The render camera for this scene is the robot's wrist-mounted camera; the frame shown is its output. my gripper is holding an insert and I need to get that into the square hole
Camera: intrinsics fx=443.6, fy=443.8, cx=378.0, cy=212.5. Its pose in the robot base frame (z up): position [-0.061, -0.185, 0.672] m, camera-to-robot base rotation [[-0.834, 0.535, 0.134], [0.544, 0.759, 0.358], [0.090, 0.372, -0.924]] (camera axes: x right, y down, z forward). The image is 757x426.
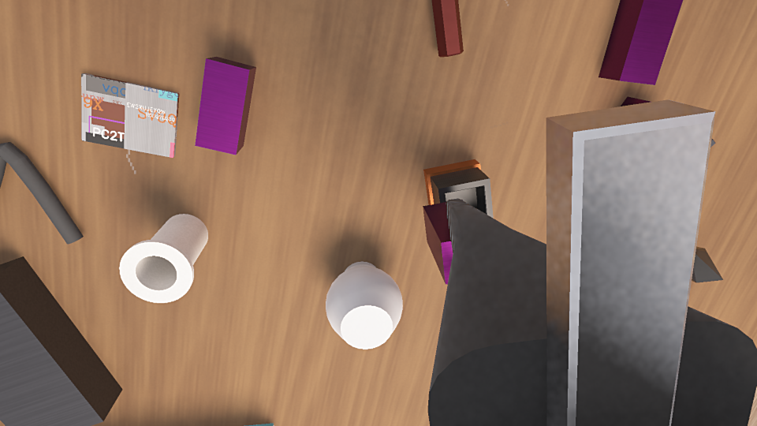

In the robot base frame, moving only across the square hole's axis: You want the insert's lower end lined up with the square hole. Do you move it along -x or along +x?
-x
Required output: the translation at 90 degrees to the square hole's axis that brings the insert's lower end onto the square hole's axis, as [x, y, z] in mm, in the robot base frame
[-9.3, 3.7, 0.0]
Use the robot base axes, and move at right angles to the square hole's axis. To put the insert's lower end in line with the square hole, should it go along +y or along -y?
+y
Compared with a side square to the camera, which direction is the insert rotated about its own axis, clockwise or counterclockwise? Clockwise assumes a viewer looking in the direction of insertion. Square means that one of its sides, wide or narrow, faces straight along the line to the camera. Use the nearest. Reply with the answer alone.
clockwise
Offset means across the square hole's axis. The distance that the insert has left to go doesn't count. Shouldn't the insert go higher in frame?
Yes
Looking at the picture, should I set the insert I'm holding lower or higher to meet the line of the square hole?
higher
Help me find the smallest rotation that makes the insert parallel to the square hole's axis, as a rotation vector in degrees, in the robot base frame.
[0, 0, 0]
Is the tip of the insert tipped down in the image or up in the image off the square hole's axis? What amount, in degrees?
0°
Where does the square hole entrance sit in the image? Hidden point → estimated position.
(466, 207)
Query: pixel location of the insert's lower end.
(444, 220)
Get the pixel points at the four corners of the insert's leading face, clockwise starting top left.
(422, 206), (462, 199), (465, 235), (426, 241)
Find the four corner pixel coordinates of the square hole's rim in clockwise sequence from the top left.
(445, 193), (484, 185), (487, 221), (449, 229)
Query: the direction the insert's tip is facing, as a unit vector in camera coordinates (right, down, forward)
[-0.08, -0.37, 0.92]
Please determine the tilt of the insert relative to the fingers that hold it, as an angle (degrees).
5
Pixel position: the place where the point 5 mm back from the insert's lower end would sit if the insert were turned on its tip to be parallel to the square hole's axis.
(447, 226)
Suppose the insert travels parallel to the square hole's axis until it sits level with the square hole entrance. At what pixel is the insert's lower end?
(440, 213)
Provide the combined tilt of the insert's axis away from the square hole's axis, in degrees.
0
